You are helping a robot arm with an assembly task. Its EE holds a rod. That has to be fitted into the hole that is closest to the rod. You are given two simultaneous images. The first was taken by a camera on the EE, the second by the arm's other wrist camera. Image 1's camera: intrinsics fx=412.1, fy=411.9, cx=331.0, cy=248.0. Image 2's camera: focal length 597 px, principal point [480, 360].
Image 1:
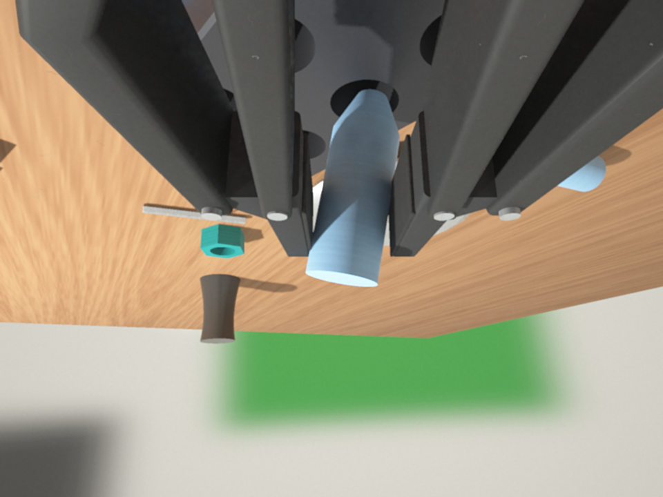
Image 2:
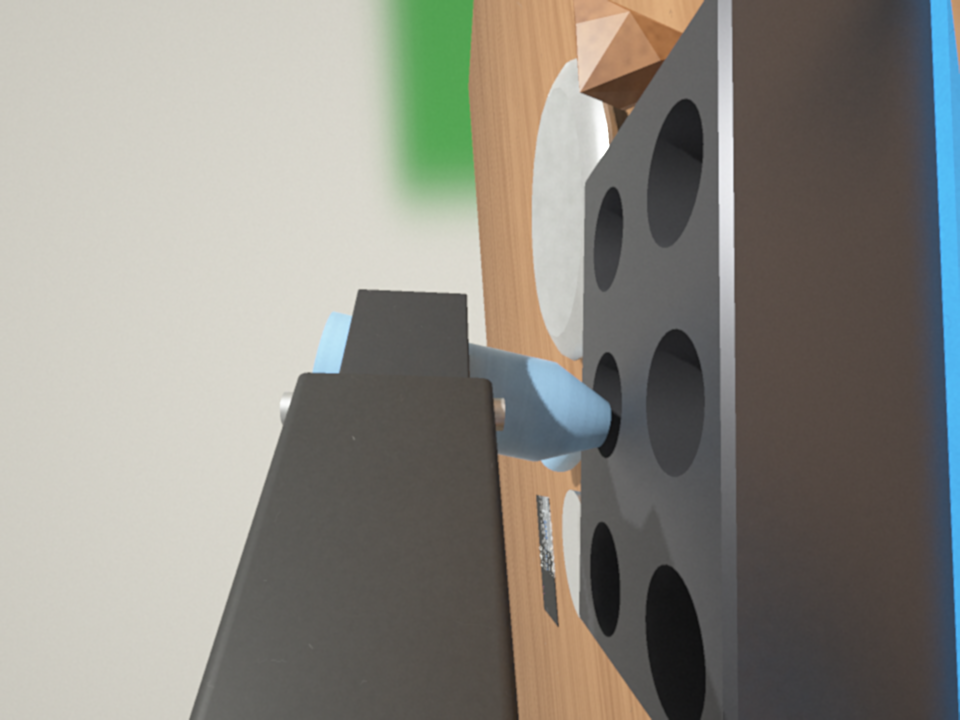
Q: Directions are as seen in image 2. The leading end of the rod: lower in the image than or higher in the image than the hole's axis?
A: lower
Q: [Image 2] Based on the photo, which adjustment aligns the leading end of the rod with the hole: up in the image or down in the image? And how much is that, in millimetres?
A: up, 4.5 mm
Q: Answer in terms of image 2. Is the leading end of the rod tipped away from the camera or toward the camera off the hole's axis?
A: away
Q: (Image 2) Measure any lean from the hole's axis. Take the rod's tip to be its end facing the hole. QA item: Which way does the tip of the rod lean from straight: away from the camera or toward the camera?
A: The tip leans 4° away from the camera.
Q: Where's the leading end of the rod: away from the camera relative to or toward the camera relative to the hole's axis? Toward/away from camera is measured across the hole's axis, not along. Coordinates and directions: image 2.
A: toward
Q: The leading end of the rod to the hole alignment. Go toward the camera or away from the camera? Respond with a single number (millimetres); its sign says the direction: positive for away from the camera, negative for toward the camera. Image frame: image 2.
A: 0.8
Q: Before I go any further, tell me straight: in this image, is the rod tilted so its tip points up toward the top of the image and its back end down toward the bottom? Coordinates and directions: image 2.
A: No
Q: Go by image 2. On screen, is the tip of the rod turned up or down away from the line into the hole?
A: down
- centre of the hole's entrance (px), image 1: [364, 102]
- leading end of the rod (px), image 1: [372, 98]
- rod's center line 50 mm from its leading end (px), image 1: [349, 234]
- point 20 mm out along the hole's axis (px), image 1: [365, 151]
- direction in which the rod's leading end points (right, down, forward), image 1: [0.17, -0.96, 0.21]
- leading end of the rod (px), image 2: [601, 424]
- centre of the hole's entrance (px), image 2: [605, 404]
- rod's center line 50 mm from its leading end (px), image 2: [389, 377]
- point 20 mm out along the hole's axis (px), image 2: [521, 402]
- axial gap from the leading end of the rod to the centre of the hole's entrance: 1.2 mm
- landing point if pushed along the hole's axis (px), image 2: [606, 424]
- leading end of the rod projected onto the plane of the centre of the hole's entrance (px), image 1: [372, 95]
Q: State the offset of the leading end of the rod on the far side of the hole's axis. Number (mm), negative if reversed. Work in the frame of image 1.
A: -3.6
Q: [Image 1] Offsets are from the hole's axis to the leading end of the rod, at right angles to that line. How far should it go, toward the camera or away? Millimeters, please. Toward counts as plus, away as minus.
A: -3.6 mm
